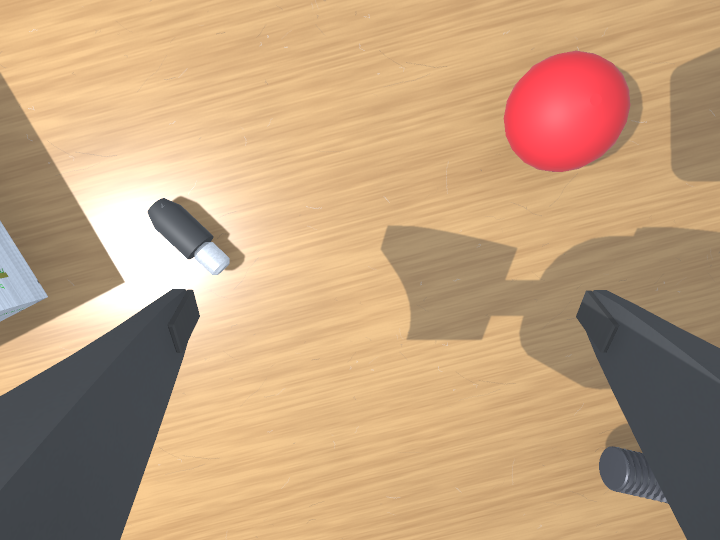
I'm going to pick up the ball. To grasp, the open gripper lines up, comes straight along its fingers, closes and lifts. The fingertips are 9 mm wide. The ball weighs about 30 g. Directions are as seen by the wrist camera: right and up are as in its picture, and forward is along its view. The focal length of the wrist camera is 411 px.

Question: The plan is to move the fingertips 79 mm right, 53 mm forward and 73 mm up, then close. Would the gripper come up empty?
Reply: No
